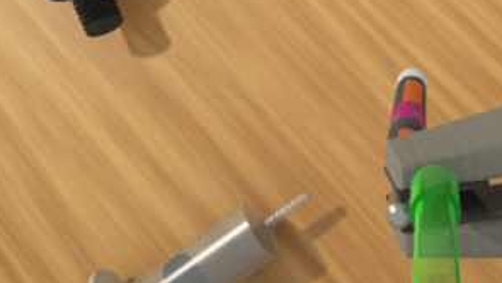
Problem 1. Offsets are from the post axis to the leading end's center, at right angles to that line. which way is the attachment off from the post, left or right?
right
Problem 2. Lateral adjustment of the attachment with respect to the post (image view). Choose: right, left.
Left
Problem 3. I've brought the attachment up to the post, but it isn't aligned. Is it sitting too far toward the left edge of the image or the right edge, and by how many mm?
The right edge, 7 mm
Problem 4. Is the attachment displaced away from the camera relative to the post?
No
